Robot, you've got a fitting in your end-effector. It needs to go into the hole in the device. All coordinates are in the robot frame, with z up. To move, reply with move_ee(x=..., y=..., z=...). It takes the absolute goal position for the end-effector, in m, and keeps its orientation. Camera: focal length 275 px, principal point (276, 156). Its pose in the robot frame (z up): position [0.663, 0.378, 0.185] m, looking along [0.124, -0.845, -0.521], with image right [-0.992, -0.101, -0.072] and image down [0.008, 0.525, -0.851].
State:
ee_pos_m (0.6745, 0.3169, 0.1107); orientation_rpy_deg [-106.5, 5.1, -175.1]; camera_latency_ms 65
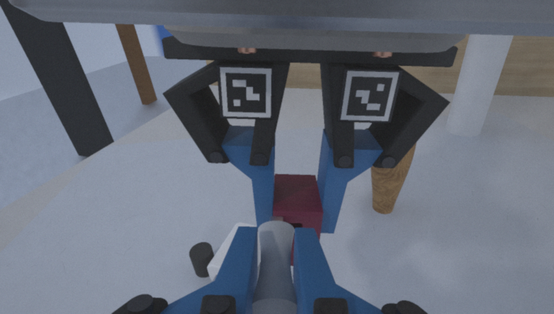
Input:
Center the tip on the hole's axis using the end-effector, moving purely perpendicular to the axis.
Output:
move_ee(x=0.6677, y=0.3166, z=0.1064)
